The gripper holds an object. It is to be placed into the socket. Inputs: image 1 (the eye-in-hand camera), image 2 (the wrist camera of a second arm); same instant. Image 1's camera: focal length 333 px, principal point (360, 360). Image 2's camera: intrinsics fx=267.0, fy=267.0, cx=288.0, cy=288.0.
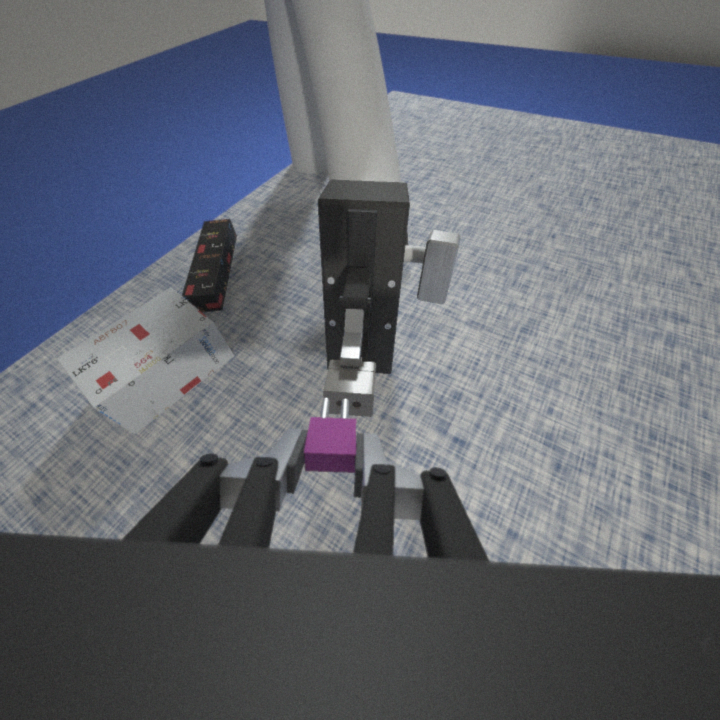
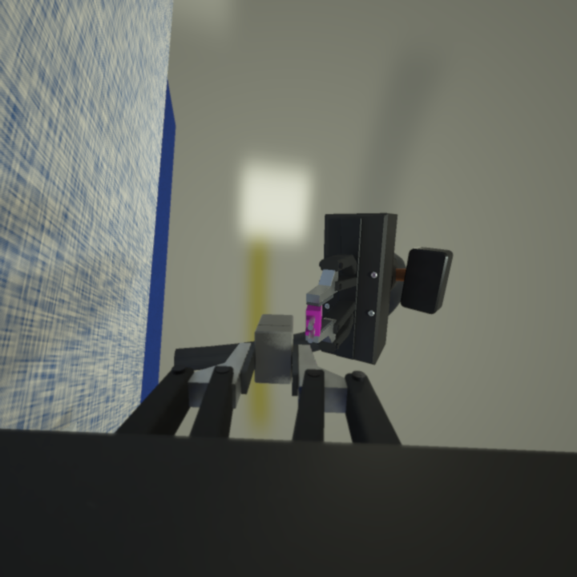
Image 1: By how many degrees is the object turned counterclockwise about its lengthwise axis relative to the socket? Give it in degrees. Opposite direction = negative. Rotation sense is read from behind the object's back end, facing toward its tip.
-2
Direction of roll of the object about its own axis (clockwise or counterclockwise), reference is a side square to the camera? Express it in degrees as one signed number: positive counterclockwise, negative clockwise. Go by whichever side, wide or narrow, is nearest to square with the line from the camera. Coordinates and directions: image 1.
3
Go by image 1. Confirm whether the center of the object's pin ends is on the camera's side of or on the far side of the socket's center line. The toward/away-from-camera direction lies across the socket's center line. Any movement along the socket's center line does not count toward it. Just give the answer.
camera's side
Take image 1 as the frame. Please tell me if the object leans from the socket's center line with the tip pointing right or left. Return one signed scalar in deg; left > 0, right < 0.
3
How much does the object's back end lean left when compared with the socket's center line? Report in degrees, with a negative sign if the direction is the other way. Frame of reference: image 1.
-3
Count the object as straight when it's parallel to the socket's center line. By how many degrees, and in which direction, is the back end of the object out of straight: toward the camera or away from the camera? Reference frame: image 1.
9°, toward the camera
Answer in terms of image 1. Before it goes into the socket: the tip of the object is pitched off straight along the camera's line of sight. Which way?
Away from the lens
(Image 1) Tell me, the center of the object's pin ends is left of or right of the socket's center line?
left
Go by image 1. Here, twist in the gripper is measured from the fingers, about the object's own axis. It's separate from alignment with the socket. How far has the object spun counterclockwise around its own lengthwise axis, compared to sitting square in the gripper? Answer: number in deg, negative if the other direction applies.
0
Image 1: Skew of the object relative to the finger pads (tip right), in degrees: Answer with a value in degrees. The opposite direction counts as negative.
-2
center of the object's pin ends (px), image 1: (335, 401)
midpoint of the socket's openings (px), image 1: (348, 404)
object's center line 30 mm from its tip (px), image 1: (330, 456)
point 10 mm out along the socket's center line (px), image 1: (346, 420)
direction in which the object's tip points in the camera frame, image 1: [0.00, -0.52, 0.85]
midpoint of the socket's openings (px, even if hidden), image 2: (277, 336)
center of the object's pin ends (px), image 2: (310, 334)
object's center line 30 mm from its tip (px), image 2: (314, 314)
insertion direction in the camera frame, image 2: [-0.03, 0.21, -0.98]
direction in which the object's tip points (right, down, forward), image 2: [-0.18, 0.28, -0.95]
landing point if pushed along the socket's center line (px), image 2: (311, 345)
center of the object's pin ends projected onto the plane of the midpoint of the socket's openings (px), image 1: (340, 377)
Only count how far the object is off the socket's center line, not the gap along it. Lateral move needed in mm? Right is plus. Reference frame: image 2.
-17.8 mm
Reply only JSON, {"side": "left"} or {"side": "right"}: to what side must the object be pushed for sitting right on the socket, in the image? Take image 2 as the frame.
{"side": "left"}
